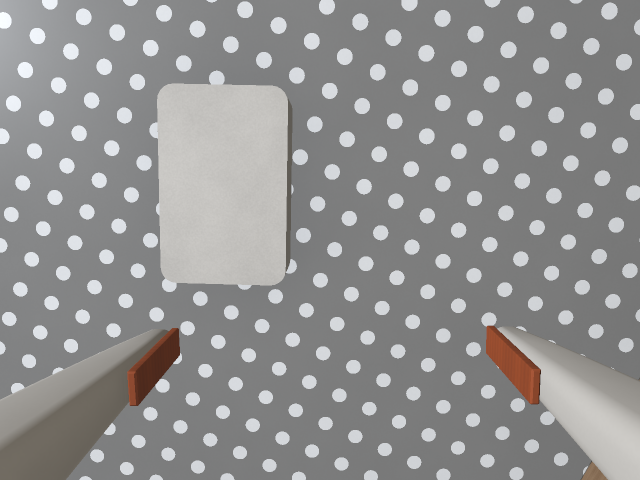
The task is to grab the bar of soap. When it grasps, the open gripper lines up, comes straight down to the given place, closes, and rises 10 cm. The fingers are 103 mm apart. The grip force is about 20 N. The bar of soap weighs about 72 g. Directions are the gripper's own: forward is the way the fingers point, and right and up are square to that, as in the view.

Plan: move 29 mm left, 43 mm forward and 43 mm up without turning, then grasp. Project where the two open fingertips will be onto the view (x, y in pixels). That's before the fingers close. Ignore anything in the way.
(137, 206) and (385, 202)

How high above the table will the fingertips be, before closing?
14 mm

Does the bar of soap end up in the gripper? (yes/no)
yes
